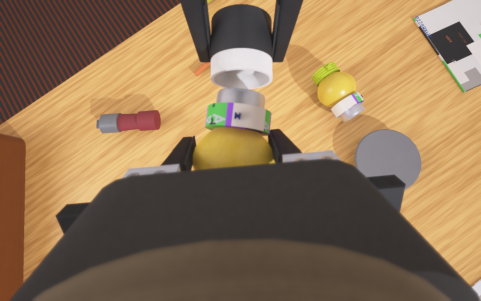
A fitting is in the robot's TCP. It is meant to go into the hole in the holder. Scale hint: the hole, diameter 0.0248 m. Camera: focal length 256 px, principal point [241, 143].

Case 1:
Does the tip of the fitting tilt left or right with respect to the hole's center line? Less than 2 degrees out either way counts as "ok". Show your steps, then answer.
Tip at [241, 95]
30 mm back along its center line: [233, 161]
If it were straight, that would be at [241, 161]
The difference has a component of 7.6 px left
At about 2.27 px/mm, that's 7.6 / 2.27 = 3.3 mm
Its rear end leans asin(3.3 / 30) = 6° that way, so its tip points right
=> right

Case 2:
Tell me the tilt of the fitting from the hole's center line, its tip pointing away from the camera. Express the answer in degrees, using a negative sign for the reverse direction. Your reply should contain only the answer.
-1

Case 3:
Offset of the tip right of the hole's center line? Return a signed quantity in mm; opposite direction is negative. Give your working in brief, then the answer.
Tip at [241, 95], hole at [241, 80]
Gap along the axis ≈ 6.3 mm
Pushed straight in, it lands at [241, 81]
Its miss has a component of 0.1 px left
Scale that way ≈ 2.22 px/mm
Offset = 0.1 / 2.22 = 0.0 mm
=> 0.0

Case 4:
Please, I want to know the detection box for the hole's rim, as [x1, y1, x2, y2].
[213, 69, 269, 88]

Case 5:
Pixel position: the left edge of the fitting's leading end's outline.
[218, 92]

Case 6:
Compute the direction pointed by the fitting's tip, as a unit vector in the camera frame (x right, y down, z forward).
[0.11, -0.99, 0.09]

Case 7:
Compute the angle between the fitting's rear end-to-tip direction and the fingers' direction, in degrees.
62 degrees

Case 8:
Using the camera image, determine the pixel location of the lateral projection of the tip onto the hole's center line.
[241, 94]
